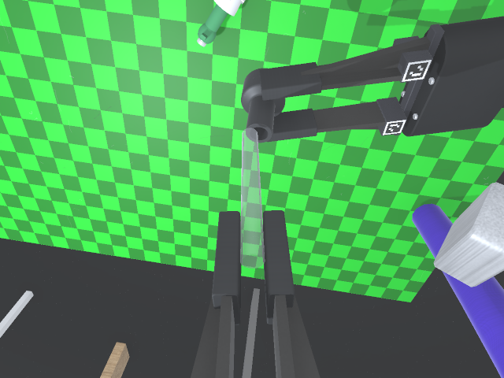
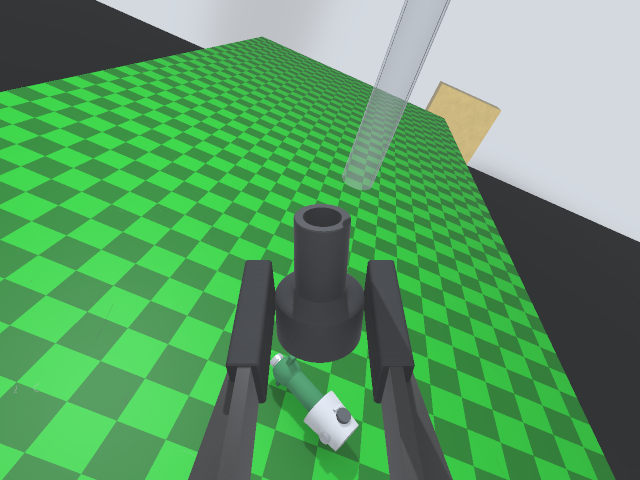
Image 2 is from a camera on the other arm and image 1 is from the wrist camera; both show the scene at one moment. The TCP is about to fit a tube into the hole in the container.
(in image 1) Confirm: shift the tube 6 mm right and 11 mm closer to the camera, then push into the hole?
Not yet. That move goes the wrong way. Swing the tube's back end 5 degrees left and 15 degrees farther from the camera, pivoting on its tip. Shift the tube 6 mm right and 11 mm farther from the camera. Then push it straight in.
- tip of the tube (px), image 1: (249, 134)
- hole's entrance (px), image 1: (258, 133)
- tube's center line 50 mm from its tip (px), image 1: (250, 181)
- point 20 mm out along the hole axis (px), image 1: (256, 154)
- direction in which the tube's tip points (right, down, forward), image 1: [-0.01, -0.66, 0.75]
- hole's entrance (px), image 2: (322, 216)
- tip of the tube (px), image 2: (357, 180)
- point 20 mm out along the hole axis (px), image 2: (324, 162)
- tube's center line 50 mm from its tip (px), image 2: (418, 24)
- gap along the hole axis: 12 mm
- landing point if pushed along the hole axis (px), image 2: (354, 211)
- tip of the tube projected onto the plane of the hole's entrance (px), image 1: (251, 122)
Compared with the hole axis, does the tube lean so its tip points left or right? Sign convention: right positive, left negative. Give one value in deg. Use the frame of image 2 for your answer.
-14
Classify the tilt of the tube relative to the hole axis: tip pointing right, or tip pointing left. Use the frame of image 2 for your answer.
left
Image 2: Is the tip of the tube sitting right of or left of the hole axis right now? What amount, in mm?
right, 11 mm
